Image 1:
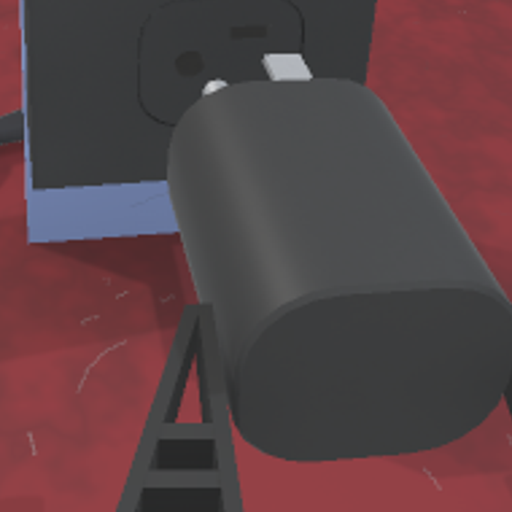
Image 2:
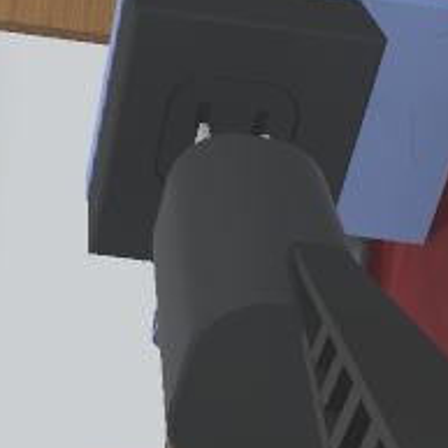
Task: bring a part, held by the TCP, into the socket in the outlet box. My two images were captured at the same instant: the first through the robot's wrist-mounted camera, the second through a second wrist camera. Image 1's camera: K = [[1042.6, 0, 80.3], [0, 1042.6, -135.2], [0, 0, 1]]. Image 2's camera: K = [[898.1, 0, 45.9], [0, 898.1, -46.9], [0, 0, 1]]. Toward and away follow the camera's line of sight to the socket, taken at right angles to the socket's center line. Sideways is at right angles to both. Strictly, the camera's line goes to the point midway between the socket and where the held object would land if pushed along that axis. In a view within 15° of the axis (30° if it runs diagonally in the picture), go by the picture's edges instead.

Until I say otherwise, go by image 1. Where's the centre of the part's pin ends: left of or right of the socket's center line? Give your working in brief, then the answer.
Tip at (248, 88), socket at (220, 62)
Gap along the axis ≈ 11.6 mm
Pushed straight in, it lands at (233, 50)
Its miss has a component of 16.0 px right
Scale that way ≈ 5.38 px/mm
Offset = 16.0 / 5.38 = 3.0 mm
Answer: Right
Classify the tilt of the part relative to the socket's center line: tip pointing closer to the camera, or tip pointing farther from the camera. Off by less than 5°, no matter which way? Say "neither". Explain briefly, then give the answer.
Tip at (248, 88)
50 mm back along its center line: (347, 309)
If it were straight, that would be at (340, 318)
The difference has a component of 5.9 px closer to the camera
At about 5.28 px/mm, that's 5.9 / 5.28 = 1.1 mm
Its rear end leans asin(1.1 / 50) = 1° that way, so its tip points farther from the camera
Answer: neither
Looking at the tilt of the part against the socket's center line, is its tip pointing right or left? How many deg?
1° left
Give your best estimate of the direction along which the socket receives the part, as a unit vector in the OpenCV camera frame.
[-0.10, -0.42, 0.90]
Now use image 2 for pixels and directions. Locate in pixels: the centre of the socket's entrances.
(226, 141)
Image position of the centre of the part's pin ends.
(224, 162)
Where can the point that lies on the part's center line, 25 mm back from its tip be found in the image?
(242, 240)
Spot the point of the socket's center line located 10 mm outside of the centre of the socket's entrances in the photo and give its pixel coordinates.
(233, 168)
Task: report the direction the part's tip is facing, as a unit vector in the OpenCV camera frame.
[0.06, -0.35, 0.94]
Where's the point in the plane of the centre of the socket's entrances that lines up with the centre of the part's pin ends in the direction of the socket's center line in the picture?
(216, 131)
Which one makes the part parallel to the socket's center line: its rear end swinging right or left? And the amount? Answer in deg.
1° right
